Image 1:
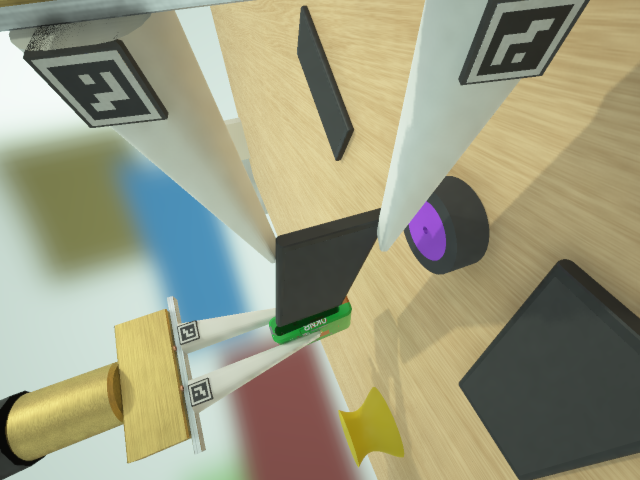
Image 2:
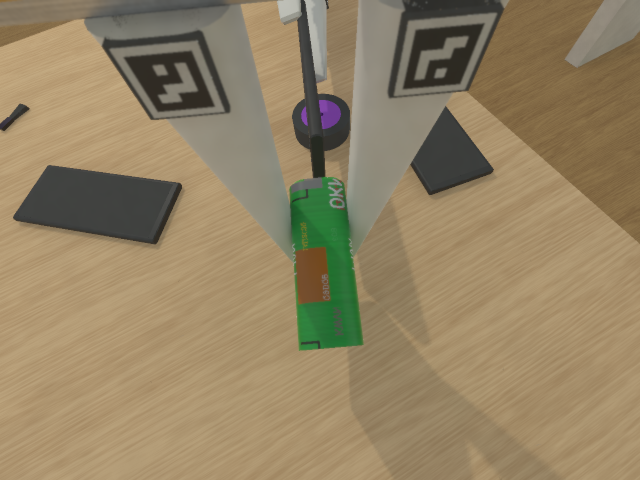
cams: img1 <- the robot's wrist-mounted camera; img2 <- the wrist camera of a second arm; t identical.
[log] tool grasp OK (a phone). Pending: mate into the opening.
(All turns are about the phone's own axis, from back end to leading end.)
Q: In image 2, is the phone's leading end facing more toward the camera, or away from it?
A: Toward
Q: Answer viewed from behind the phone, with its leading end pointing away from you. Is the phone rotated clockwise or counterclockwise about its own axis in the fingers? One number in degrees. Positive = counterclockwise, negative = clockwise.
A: 17
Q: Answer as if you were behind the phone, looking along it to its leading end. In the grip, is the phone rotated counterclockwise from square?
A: Yes
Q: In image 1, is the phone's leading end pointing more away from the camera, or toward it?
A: Away
